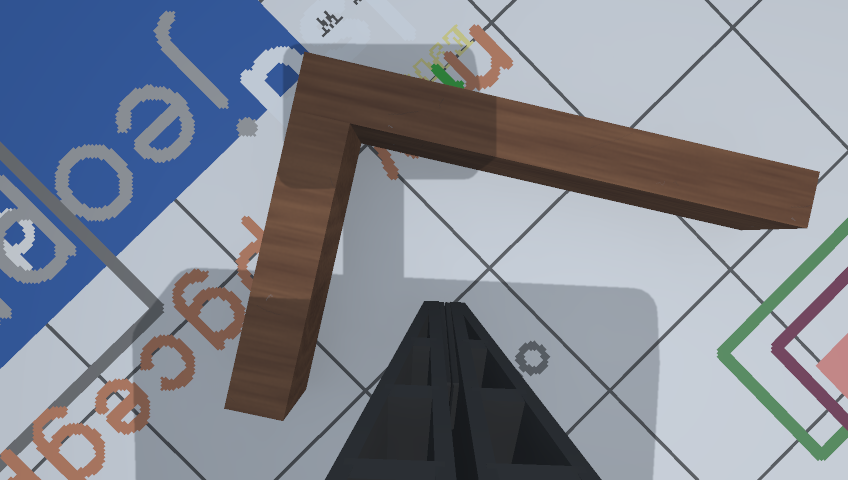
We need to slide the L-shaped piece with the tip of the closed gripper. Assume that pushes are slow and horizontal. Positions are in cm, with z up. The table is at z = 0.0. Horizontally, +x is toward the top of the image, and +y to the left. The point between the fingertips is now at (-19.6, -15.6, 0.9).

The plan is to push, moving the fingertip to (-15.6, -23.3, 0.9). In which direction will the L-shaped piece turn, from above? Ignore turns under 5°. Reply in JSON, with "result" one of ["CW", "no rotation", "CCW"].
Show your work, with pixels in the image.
The push goes from (442, 321) to (724, 173).
In the image, it goes mostly right.
The center of mass is at (457, 190).
The push's line passes below the center of mass.
Pushing right, below the center of mass, turns it counterclockwise.
Answer: {"result": "CCW"}

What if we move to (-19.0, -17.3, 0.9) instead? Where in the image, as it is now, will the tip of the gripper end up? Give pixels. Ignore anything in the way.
(503, 300)

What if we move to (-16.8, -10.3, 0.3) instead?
(249, 217)

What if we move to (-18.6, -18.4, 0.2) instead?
(537, 281)
